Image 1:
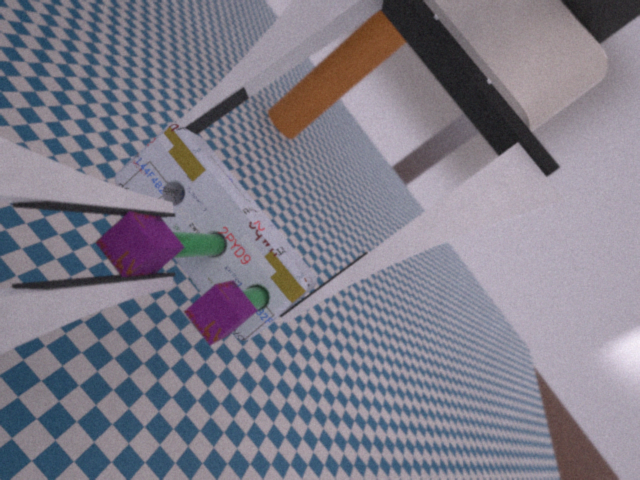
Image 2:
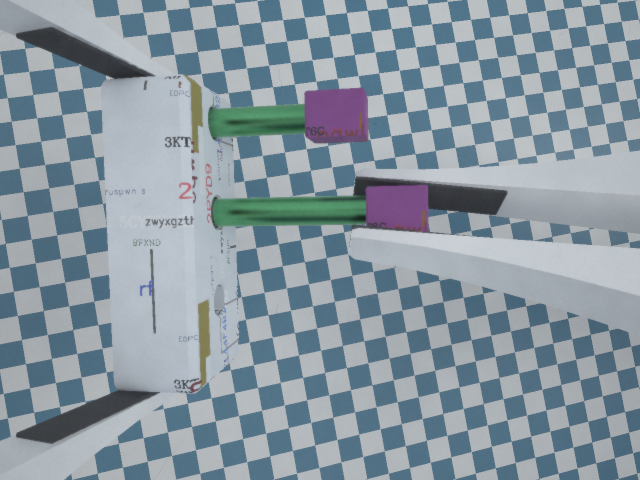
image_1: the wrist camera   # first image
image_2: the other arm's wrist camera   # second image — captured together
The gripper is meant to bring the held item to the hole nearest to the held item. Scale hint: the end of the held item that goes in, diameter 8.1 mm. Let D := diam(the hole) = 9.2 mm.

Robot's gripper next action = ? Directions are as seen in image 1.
It's lined up and straight, so guide it straight in.
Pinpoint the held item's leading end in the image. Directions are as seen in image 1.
(214, 244)
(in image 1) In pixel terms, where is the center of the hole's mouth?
(214, 244)
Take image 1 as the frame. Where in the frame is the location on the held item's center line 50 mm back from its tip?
(144, 245)
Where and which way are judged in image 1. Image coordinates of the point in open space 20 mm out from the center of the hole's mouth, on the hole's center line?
(191, 244)
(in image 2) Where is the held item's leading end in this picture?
(218, 212)
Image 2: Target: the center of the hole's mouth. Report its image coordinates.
(218, 212)
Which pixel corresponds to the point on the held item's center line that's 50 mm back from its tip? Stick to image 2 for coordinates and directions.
(393, 209)
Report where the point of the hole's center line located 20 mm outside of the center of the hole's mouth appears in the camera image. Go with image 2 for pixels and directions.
(285, 211)
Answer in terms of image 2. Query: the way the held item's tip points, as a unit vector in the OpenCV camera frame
[-0.99, 0.01, 0.16]
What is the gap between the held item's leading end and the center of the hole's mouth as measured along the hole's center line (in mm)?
0.2 mm
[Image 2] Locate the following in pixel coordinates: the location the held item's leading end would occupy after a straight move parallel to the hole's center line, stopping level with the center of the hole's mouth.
(218, 212)
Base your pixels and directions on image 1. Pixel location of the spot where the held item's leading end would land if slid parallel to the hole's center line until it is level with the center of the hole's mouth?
(214, 244)
